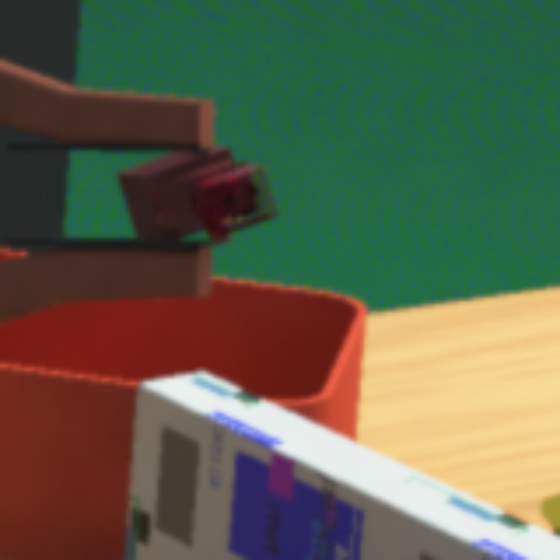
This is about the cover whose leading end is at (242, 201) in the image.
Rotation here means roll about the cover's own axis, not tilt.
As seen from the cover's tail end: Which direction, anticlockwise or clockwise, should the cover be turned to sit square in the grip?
Anticlockwise
